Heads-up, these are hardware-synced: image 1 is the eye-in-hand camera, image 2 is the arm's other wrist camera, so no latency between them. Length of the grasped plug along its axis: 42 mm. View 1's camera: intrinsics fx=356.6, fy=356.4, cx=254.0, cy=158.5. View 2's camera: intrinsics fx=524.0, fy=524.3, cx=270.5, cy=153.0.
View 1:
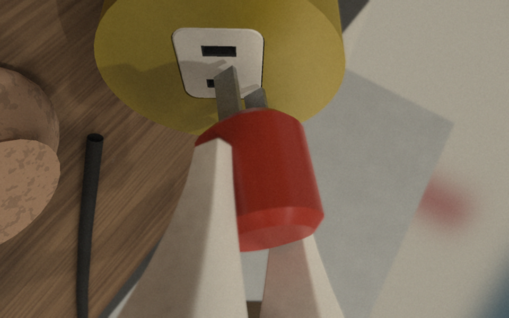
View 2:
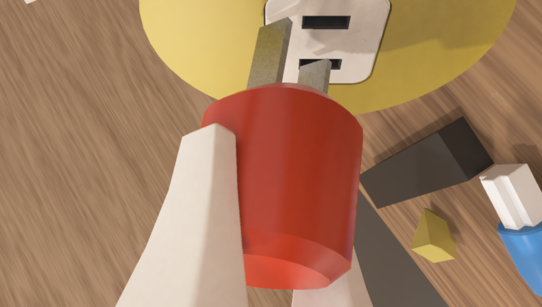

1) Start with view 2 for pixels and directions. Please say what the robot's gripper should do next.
Swing the grasped plug's back end 9° to the right, pivoting on its tip. Twist it 37° clockwise, as seen from its back end. Shift the grasped plug 4.8 mm to the right and 3.3 mm further from the camera. Then guide it straight in.
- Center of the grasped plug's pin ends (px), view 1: [240, 82]
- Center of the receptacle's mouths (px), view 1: [220, 68]
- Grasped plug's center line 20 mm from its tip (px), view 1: [250, 148]
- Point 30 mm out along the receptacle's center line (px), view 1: [214, 173]
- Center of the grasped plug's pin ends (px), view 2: [296, 44]
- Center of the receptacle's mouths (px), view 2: [322, 44]
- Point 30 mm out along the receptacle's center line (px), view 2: [329, 192]
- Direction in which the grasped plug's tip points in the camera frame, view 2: [0.16, -0.89, 0.43]
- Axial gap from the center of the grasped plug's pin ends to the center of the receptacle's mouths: 2.1 mm
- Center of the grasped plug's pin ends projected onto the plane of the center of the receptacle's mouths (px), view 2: [296, 34]
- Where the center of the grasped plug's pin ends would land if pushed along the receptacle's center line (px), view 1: [240, 76]
